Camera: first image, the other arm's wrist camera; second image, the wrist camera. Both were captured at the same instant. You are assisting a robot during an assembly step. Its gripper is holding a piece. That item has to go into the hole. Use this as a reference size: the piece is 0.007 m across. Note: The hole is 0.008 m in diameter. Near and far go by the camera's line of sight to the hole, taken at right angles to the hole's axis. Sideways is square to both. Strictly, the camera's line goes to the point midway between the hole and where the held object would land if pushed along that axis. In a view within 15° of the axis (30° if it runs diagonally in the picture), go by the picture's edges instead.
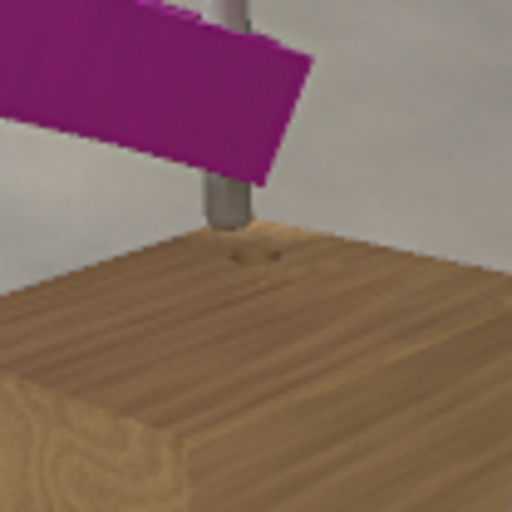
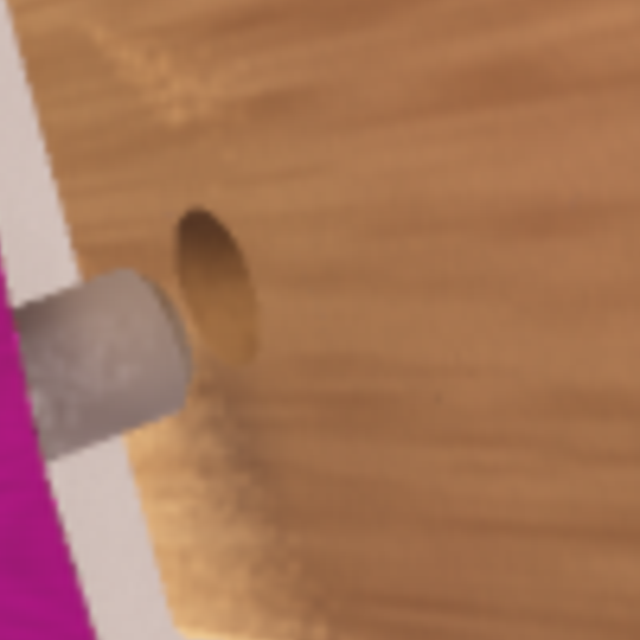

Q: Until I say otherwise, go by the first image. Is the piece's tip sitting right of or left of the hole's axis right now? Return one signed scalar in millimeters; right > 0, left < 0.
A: -3.9
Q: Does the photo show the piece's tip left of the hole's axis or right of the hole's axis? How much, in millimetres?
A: left, 3.9 mm
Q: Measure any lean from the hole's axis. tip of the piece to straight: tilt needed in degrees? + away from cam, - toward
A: +6.2°
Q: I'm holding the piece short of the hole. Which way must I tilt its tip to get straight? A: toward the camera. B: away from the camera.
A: B
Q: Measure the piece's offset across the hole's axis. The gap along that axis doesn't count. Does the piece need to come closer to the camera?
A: No.
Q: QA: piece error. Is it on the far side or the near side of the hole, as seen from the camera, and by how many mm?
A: Near side, 3.0 mm
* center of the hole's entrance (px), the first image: (255, 256)
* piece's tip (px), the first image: (229, 227)
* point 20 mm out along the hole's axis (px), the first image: (253, 130)
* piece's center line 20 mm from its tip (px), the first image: (226, 97)
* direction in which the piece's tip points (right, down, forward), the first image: [0.06, 0.98, 0.21]
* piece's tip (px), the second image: (167, 332)
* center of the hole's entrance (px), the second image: (216, 287)
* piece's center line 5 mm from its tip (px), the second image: (76, 367)
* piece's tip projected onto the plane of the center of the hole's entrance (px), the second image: (267, 302)
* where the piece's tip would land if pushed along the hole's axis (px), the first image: (229, 262)
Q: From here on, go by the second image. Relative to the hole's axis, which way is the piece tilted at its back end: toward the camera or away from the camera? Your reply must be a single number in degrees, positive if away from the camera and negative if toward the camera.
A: 5.2
